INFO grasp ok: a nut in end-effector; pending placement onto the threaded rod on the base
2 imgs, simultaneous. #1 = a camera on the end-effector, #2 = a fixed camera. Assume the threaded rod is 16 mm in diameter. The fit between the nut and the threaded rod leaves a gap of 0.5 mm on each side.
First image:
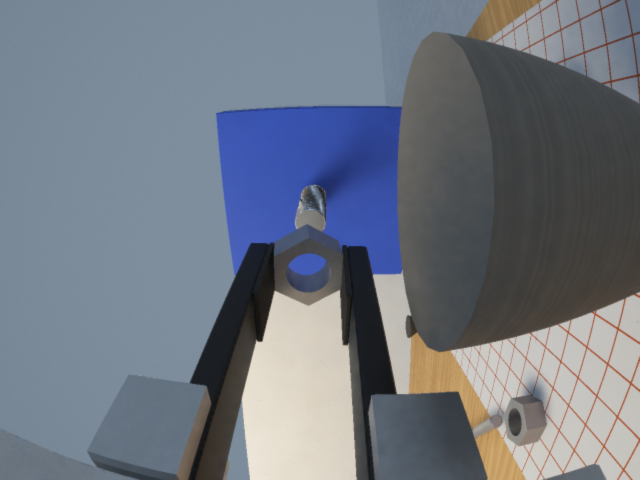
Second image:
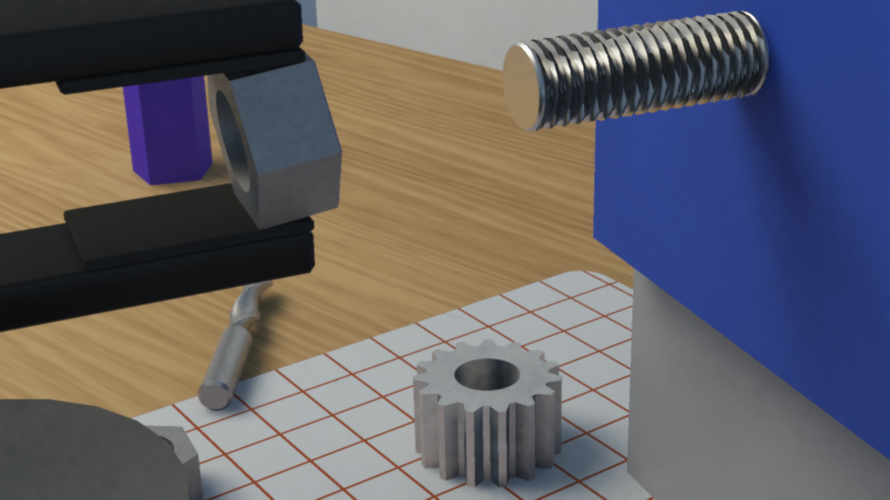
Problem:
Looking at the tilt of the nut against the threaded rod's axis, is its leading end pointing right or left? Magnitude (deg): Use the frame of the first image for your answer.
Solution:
6° left

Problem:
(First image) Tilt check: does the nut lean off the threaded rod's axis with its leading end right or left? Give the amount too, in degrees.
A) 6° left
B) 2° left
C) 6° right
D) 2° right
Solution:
A
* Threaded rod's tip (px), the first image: [310, 223]
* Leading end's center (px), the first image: [306, 257]
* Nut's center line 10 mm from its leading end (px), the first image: [308, 269]
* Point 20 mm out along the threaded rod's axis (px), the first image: [308, 239]
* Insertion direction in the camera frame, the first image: [0.02, -0.40, 0.92]
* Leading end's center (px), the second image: [313, 120]
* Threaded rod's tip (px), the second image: [520, 87]
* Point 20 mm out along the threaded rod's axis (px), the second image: [411, 104]
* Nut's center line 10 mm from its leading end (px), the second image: [254, 135]
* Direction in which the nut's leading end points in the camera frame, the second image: [0.92, -0.28, 0.29]
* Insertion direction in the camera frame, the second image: [0.92, -0.18, 0.34]
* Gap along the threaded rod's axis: 37.1 mm
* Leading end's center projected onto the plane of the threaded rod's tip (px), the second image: [519, 88]
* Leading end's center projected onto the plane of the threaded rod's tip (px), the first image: [310, 223]
